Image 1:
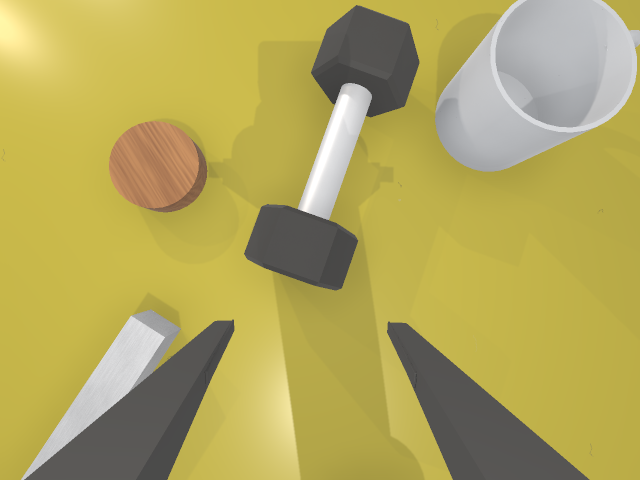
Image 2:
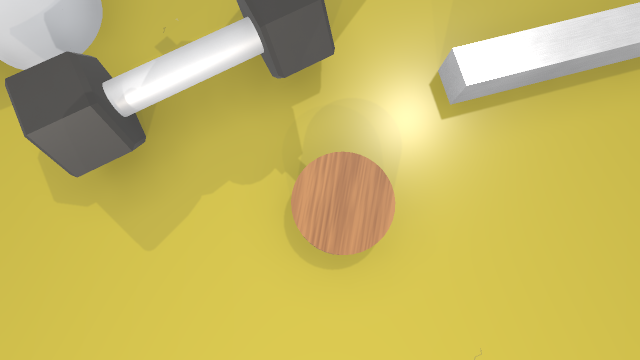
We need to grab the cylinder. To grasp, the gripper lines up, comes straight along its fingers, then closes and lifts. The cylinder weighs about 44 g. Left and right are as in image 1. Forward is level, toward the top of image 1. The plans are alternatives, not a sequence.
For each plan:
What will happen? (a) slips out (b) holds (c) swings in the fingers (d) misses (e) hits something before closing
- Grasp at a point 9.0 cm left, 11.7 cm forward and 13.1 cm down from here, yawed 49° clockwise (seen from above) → a
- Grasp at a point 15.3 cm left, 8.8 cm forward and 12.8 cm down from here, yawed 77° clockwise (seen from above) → d
